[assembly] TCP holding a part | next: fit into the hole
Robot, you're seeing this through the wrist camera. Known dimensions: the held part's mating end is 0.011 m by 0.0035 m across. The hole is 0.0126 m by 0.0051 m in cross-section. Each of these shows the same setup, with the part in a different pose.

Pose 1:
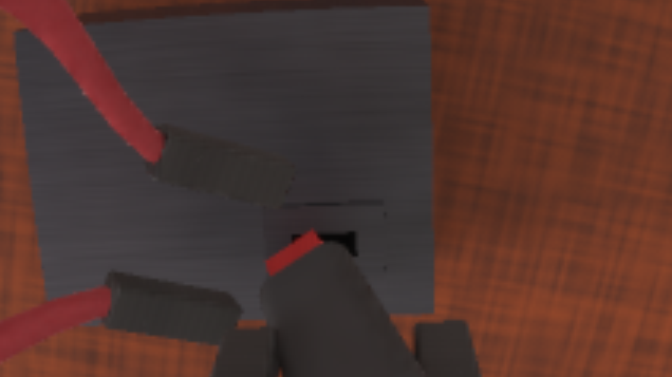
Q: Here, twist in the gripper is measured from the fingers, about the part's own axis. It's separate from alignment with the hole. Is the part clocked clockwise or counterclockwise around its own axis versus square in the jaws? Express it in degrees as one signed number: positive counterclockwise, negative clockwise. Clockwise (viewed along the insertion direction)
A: 30
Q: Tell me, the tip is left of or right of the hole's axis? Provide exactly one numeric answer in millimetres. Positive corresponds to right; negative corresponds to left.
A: -6
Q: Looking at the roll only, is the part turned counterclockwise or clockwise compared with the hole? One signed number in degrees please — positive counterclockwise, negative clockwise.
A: 30
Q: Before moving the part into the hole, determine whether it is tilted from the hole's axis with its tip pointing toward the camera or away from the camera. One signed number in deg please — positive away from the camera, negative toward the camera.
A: 3
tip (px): [293, 252]

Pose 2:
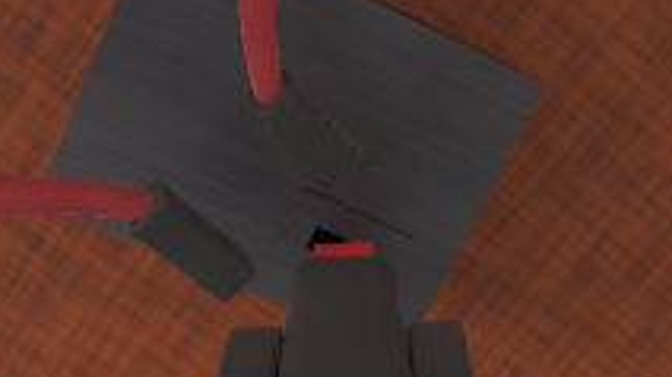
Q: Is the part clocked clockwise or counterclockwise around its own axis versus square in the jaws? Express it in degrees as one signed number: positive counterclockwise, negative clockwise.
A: 0
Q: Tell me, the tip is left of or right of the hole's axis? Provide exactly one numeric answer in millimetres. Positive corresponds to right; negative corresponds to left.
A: 1
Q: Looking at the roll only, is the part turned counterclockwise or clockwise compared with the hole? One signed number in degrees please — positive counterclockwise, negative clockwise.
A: 28
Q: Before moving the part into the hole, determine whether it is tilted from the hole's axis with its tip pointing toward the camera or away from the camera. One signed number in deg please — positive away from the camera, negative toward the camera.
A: 0
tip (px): [343, 251]

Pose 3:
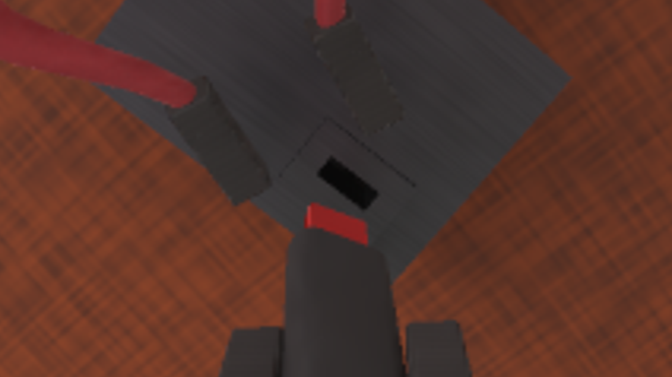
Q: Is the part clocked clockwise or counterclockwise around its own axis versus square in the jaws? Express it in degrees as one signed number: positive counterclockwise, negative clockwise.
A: -25
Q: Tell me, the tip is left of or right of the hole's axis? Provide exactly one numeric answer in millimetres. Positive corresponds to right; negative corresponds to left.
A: -2
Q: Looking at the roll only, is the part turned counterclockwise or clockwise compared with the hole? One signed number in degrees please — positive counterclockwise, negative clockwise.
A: 16
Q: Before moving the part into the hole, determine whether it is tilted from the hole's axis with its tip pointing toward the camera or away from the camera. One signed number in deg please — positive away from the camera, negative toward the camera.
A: -6
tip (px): [334, 219]

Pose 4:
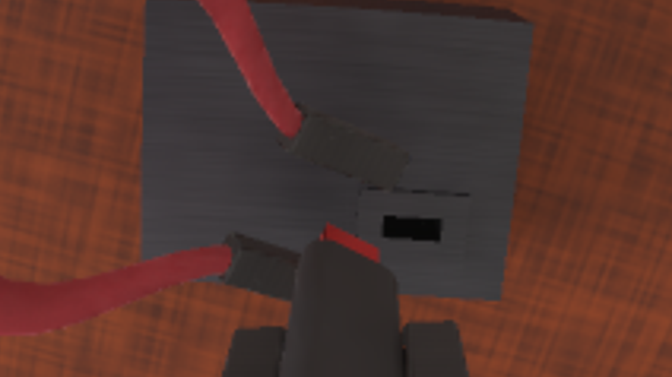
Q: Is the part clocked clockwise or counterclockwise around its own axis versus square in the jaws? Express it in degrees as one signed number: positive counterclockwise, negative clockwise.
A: -30
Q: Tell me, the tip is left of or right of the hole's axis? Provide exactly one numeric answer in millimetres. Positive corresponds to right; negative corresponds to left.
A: -13
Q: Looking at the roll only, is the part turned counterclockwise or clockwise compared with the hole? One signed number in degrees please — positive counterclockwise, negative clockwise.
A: -24
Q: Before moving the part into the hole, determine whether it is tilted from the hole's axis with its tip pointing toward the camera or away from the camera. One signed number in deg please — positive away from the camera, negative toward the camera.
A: 0
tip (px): [348, 243]

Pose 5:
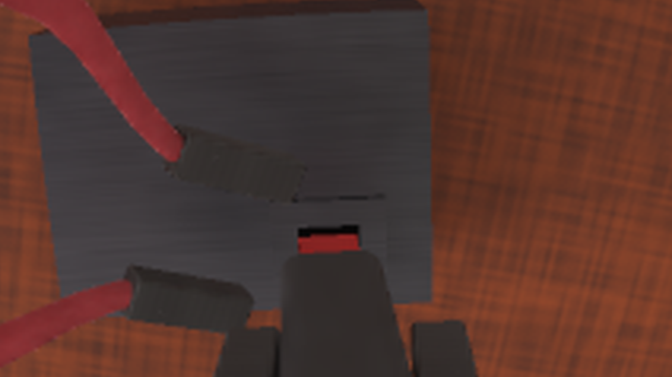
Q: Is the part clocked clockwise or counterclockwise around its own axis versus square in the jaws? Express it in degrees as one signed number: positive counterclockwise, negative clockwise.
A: 0
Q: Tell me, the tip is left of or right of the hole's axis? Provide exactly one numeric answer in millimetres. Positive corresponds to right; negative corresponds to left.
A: 0
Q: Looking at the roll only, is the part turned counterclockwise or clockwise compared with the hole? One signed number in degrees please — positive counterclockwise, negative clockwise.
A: 0
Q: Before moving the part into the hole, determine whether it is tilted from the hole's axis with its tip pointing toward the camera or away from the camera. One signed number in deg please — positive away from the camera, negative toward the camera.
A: 0
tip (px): [327, 244]

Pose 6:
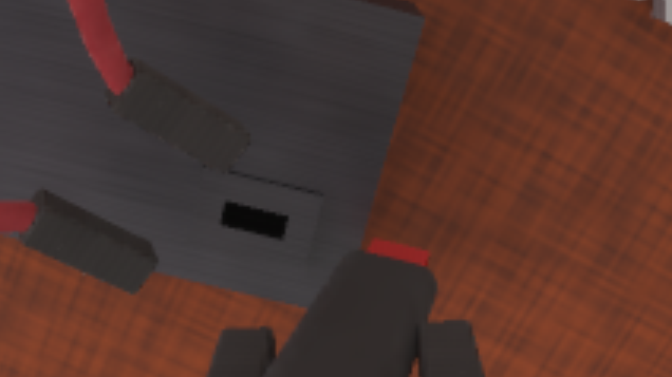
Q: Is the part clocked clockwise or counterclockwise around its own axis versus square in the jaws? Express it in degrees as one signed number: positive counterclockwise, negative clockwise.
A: -13
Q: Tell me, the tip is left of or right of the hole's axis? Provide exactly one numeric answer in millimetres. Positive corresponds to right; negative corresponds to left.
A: 28
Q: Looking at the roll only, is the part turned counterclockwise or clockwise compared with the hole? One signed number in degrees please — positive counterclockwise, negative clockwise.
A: 4
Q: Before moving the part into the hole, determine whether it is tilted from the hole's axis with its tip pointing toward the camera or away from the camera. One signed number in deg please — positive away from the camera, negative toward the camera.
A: 2
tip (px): [400, 252]

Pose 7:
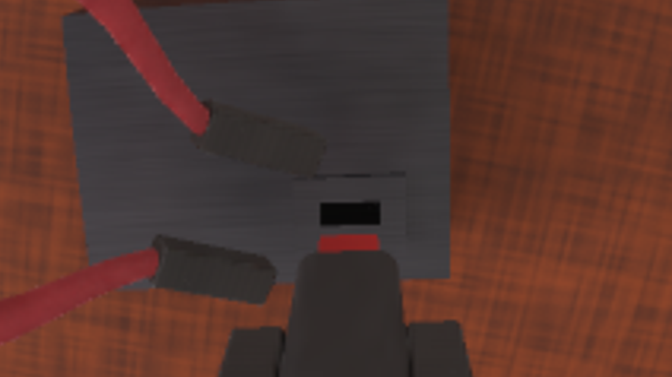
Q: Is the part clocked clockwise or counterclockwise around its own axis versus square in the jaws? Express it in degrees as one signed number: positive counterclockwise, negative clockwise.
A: 0
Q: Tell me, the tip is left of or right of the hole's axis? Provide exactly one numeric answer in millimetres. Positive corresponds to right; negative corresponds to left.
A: 0
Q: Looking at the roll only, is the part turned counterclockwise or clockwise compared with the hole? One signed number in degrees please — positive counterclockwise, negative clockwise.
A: 0
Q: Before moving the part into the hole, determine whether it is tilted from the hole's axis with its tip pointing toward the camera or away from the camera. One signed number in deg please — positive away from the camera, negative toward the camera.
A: 0
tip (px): [349, 243]

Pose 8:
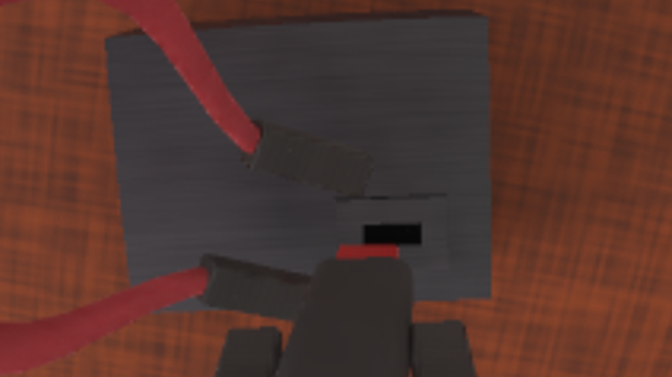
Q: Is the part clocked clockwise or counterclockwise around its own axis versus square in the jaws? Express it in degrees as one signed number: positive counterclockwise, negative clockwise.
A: 0
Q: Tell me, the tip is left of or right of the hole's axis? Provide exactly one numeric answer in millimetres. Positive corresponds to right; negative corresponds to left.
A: -5
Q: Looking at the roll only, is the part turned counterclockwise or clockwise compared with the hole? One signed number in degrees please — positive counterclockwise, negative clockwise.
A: 0
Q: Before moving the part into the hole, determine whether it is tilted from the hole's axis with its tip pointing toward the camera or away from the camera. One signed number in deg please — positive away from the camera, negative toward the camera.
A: 1
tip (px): [368, 253]
